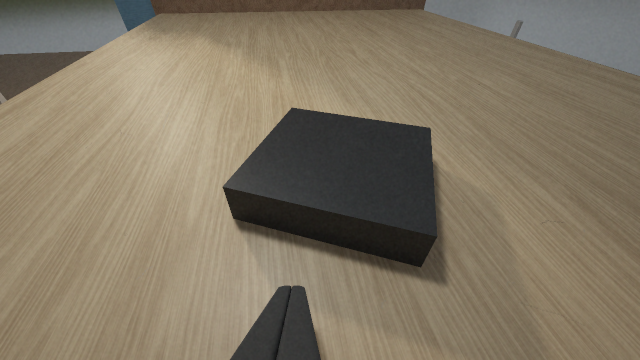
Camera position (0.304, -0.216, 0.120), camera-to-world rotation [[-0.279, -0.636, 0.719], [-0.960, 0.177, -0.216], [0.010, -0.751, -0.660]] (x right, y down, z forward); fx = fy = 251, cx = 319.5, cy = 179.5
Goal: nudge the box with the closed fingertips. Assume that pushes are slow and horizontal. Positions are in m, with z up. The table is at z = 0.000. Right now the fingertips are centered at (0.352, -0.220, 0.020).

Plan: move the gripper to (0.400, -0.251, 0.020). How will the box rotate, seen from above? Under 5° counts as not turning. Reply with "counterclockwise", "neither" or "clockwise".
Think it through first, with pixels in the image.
The push goes from (291, 290) to (329, 194).
In the image, it goes mostly up.
The center of mass is at (341, 168). Projected to the push's height, it's at (342, 161).
The push's line passes through the center of mass.
Pushing up, through the center of mass, slides it with almost no turn.
Answer: neither

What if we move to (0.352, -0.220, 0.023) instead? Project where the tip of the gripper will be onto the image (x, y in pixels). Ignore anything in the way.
(291, 286)

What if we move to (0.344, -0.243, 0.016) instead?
(352, 297)

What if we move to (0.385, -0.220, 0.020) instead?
(278, 226)

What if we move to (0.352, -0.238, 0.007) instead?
(332, 292)
